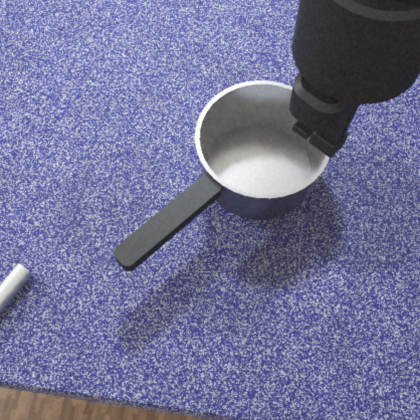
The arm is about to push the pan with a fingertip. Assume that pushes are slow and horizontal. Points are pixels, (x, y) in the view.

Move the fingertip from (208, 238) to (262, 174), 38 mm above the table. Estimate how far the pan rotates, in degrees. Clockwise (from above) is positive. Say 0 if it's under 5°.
-10
